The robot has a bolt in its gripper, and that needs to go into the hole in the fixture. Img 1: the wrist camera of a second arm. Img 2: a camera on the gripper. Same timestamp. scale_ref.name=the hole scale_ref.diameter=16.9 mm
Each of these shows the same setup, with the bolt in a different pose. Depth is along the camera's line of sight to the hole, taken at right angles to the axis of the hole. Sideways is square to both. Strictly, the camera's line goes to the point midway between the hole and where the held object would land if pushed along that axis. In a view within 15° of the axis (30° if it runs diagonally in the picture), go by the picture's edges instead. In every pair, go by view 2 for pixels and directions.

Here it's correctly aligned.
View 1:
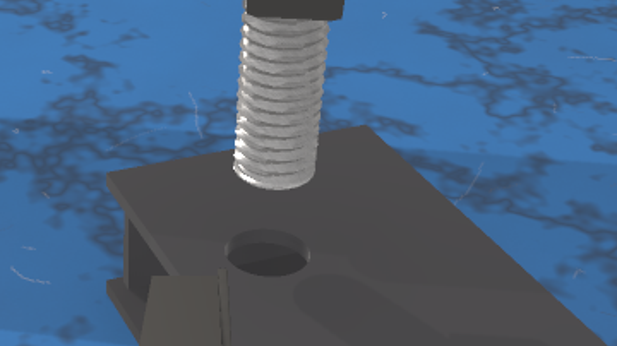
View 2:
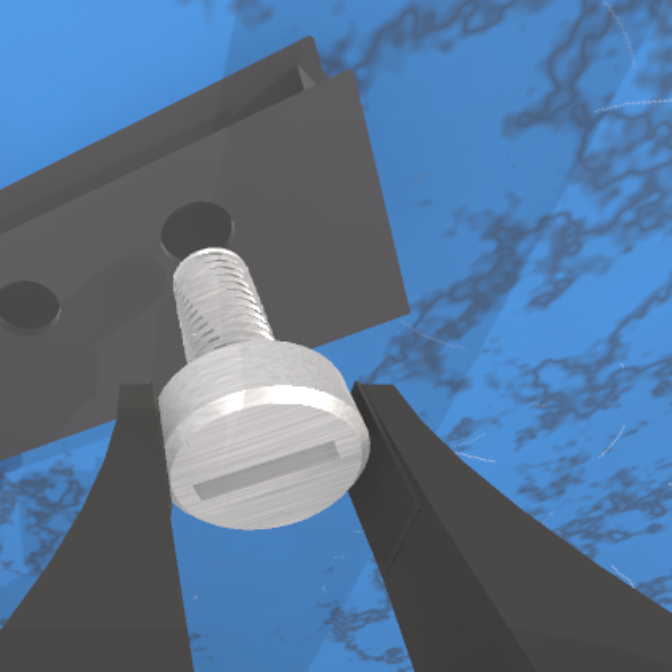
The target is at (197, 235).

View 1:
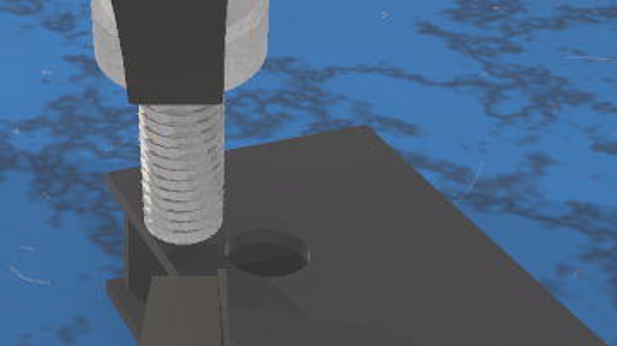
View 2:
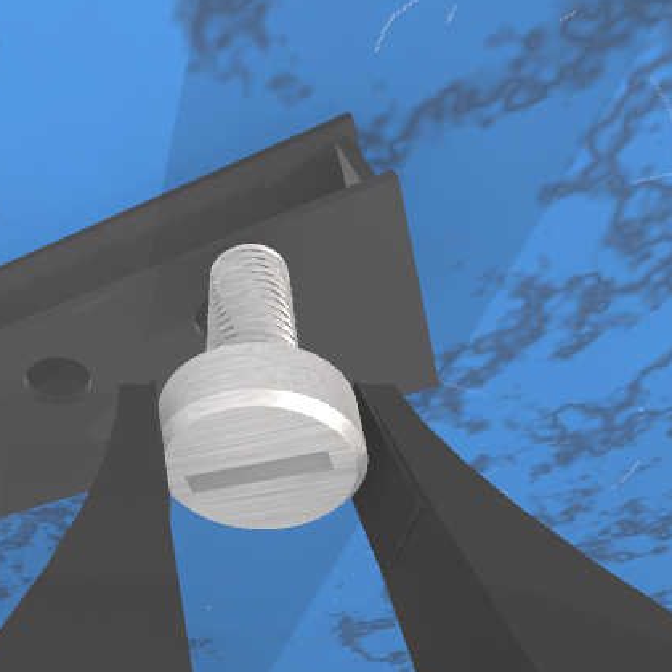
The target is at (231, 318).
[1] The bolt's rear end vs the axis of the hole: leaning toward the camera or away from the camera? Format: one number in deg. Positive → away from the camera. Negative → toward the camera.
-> -5

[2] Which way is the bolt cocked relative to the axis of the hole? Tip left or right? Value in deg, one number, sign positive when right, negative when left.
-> 8

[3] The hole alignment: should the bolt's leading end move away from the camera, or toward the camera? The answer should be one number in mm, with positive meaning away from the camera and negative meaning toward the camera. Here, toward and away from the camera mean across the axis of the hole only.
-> 16

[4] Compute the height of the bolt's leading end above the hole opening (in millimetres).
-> 7 mm

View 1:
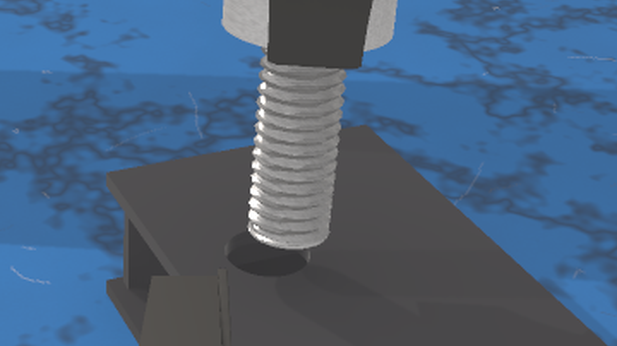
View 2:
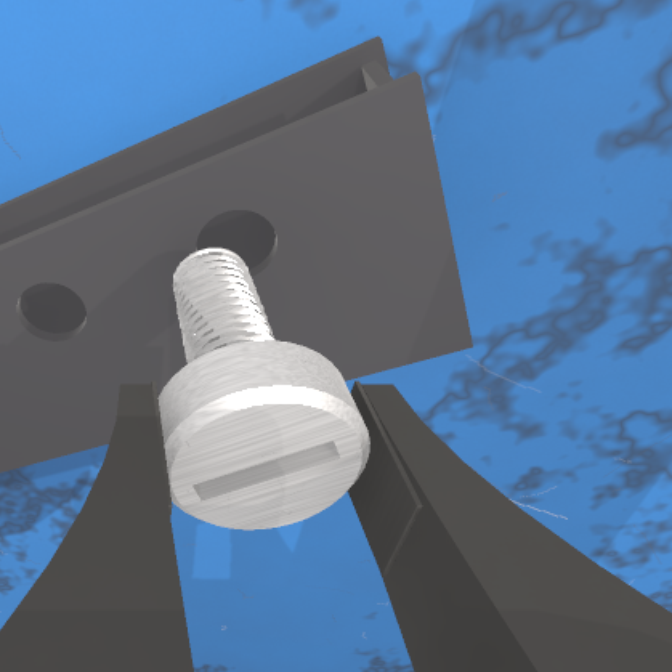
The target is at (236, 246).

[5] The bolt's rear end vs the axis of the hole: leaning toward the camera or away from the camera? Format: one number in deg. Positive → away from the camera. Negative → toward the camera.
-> 2

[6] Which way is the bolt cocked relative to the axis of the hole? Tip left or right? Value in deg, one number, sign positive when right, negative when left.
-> -7

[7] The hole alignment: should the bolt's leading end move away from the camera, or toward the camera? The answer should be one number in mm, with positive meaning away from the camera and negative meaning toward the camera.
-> -2

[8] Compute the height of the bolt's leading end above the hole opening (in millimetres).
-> 9 mm

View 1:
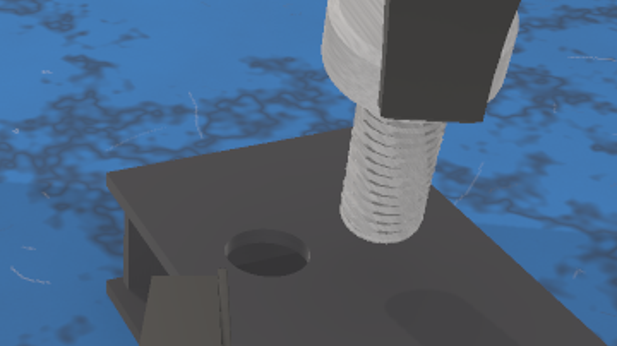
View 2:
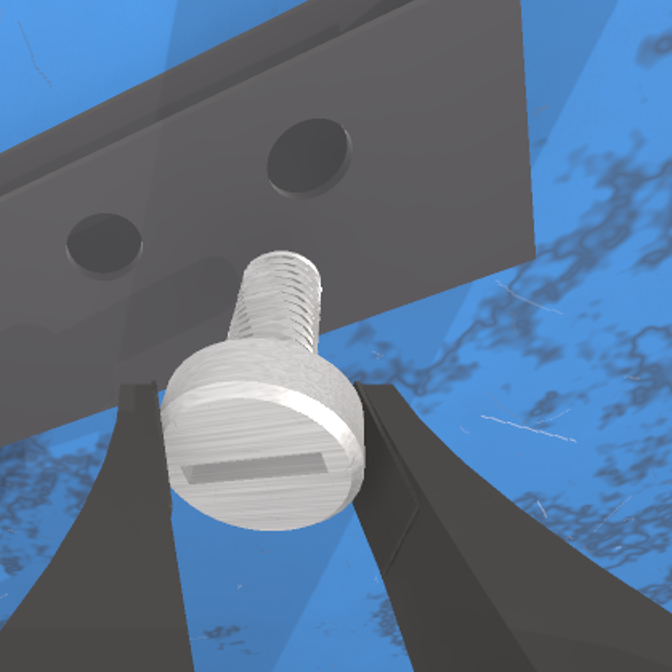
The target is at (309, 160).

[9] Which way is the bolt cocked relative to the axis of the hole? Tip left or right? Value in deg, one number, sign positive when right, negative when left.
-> 15

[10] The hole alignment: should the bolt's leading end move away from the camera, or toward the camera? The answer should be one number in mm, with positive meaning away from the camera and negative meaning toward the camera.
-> -14

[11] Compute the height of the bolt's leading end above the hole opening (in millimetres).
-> 14 mm

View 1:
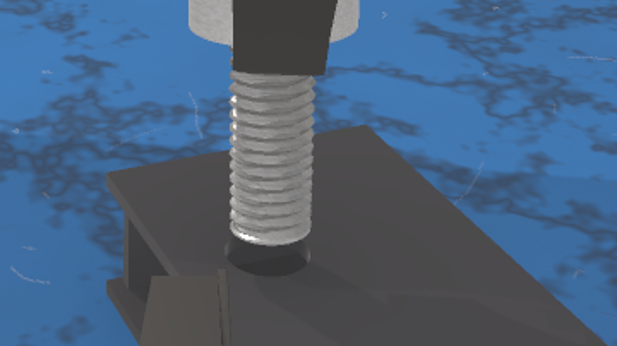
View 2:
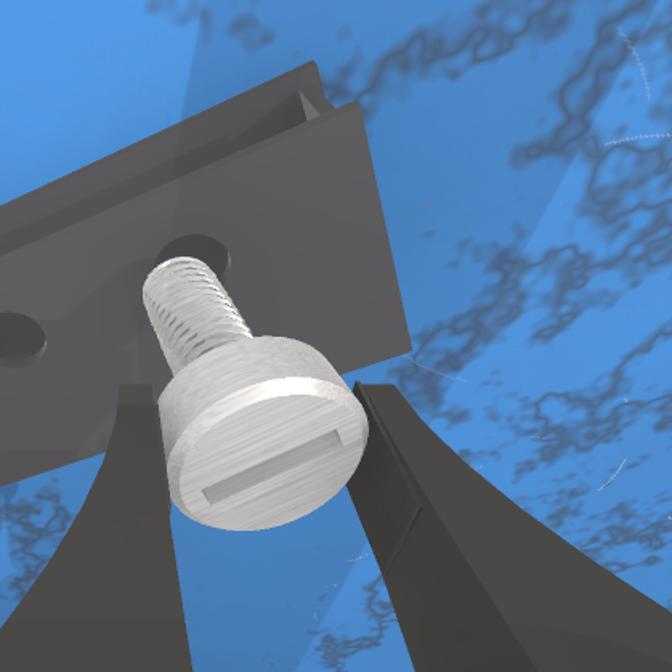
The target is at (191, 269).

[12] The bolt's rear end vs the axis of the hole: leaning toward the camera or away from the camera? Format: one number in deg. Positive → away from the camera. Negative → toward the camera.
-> -1

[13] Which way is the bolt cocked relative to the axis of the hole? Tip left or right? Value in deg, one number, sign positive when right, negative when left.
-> -9

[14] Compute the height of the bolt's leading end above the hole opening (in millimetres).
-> 8 mm

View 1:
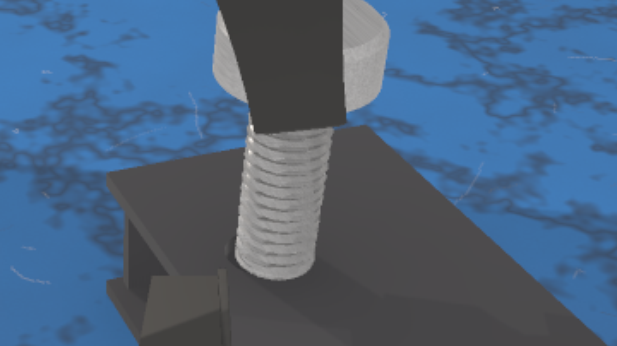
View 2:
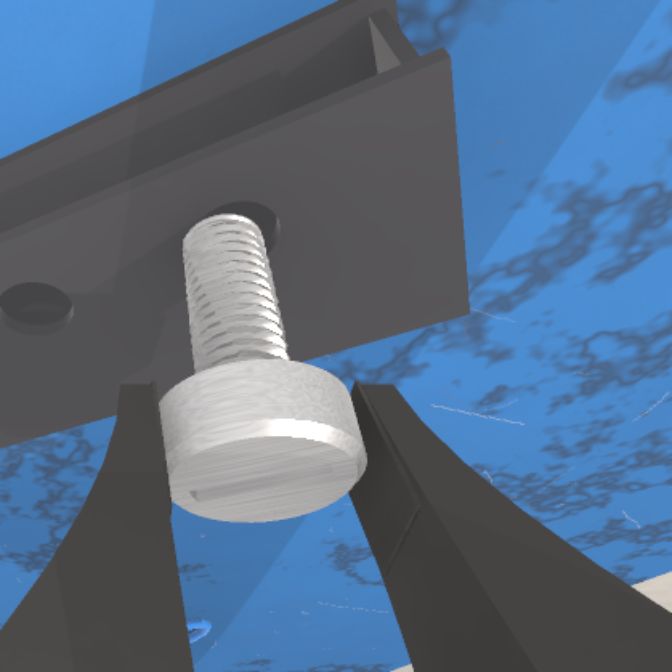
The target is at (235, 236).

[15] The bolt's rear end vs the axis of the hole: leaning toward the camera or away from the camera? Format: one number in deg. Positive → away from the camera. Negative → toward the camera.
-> 1

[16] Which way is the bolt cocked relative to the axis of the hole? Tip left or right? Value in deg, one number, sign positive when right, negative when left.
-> 2

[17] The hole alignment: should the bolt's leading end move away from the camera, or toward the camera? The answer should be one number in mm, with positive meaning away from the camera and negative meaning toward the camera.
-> 0

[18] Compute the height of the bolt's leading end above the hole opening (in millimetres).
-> 0 mm
